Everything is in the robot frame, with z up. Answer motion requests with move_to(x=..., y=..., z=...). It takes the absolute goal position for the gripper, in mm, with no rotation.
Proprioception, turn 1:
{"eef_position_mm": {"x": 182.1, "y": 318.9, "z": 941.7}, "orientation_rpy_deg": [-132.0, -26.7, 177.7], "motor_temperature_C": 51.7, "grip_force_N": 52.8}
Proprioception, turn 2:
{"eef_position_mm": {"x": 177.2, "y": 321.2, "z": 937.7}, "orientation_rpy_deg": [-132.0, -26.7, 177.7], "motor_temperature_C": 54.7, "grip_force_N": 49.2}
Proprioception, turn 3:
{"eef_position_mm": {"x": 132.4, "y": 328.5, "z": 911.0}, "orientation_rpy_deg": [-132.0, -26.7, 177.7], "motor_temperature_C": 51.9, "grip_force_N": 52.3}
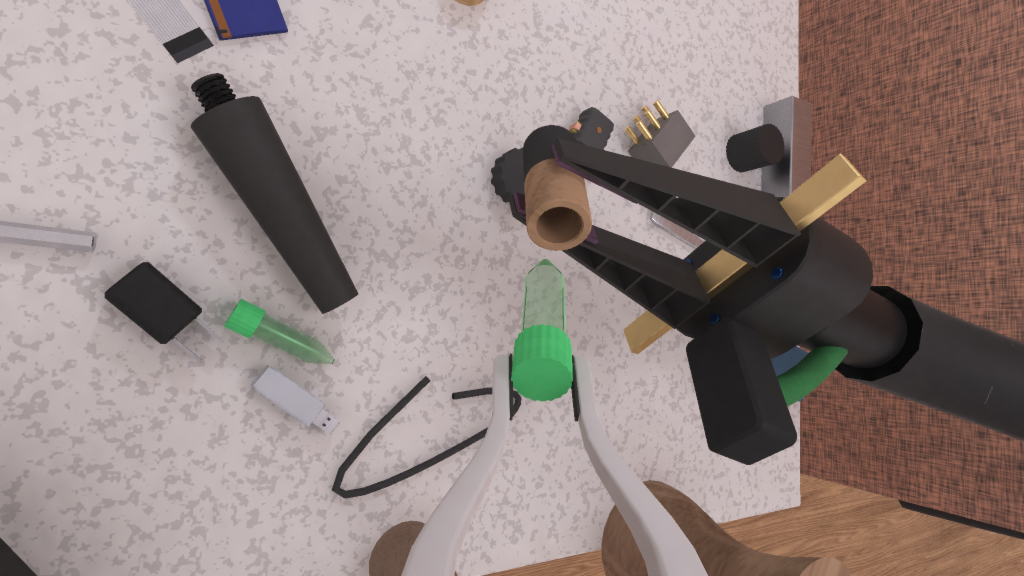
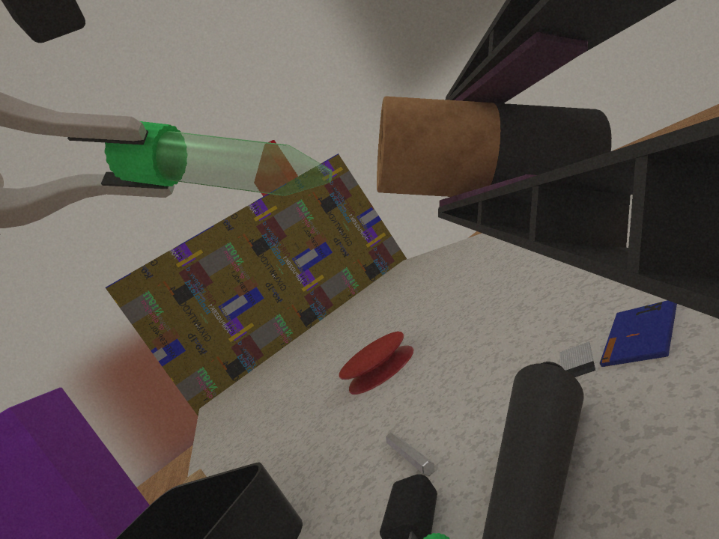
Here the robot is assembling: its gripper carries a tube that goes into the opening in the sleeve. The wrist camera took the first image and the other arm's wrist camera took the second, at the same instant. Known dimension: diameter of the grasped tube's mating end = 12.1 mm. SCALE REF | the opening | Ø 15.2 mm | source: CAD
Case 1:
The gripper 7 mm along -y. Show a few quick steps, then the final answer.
Now at {"x": 132.4, "y": 328.5, "z": 911.0}
Move by {"x": 0.0, "y": -7.0, "z": 0.0}
x: 132.4 + 0.0 = 132.4
y: 328.5 - 7.0 = 321.5
z: 911.0 + 0.0 = 911.0
Answer: move_to(x=132.4, y=321.5, z=911.0)
